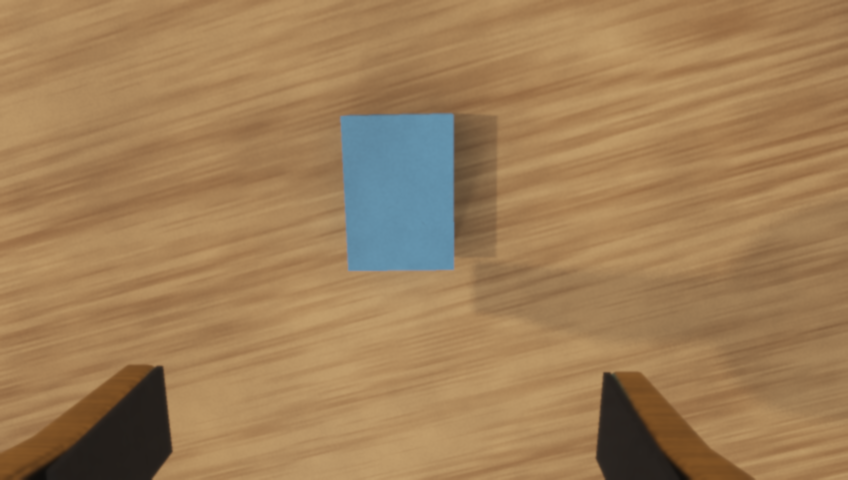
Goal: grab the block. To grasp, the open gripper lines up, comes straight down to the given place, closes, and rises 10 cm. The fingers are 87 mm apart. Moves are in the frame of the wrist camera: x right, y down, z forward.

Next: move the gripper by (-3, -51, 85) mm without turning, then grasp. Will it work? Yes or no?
Yes

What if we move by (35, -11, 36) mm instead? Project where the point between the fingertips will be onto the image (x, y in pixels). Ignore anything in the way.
(524, 331)

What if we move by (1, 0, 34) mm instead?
(396, 373)

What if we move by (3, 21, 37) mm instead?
(402, 448)

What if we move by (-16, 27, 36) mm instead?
(332, 473)

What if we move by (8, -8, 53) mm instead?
(423, 331)

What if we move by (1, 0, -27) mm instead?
(379, 465)
